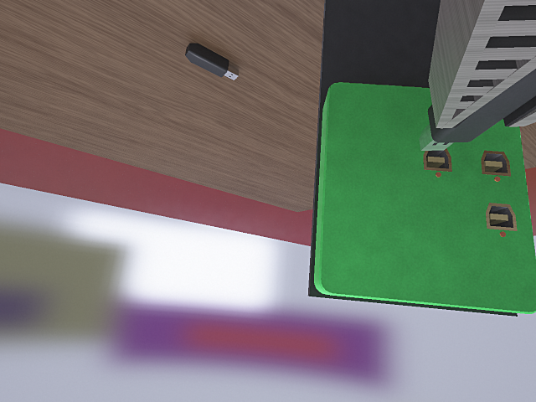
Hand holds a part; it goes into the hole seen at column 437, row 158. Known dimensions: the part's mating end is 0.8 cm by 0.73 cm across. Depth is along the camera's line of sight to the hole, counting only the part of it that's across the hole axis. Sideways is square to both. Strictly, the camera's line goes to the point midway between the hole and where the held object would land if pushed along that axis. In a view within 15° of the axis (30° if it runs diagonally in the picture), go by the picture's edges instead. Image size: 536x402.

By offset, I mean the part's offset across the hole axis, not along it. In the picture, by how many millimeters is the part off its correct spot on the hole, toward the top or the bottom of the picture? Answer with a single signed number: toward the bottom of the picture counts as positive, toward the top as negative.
-6 mm
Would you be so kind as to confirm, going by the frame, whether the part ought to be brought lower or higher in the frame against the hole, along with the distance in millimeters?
Lower, 6 mm
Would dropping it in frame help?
Yes
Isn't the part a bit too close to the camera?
Yes
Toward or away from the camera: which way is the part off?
Toward the camera
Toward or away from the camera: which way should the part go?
Away from the camera
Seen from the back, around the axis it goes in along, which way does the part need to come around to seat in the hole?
Clockwise
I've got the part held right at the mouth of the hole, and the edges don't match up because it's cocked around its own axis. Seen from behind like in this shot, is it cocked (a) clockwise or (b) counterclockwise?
b
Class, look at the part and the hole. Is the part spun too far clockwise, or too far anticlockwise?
anticlockwise
